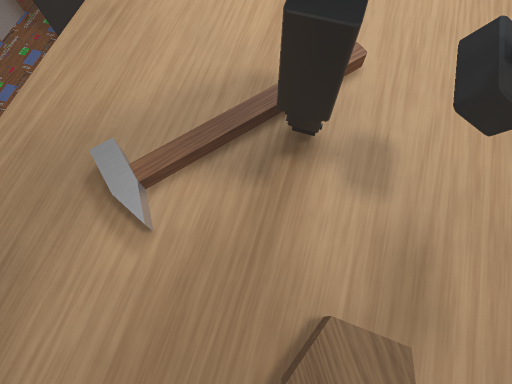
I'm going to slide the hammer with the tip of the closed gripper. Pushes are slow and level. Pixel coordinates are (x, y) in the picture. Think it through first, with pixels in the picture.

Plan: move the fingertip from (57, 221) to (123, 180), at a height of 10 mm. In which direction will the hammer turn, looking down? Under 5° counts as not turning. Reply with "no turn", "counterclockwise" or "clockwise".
Center of mass: (146, 167)
Looking along the push, its line passes 1 mm left of the center of mass.
That leaves almost no lever to turn it.
Answer: no turn
